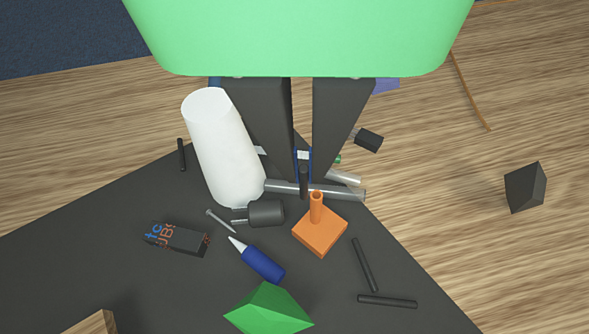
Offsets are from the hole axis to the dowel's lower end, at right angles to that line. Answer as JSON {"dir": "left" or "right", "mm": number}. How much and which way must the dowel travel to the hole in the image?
{"dir": "right", "mm": 9.3}
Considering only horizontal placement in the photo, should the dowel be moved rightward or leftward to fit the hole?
It should be moved rightward.
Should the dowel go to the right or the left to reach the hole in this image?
The right
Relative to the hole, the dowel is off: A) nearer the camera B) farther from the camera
A
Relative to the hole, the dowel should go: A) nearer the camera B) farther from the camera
B
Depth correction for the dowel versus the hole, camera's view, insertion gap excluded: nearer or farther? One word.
farther
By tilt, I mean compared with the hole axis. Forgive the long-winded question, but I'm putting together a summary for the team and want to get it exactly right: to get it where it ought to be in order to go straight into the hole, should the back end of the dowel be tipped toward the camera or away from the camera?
Away
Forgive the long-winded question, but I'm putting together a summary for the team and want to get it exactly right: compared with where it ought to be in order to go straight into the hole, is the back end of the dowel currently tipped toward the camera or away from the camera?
Toward
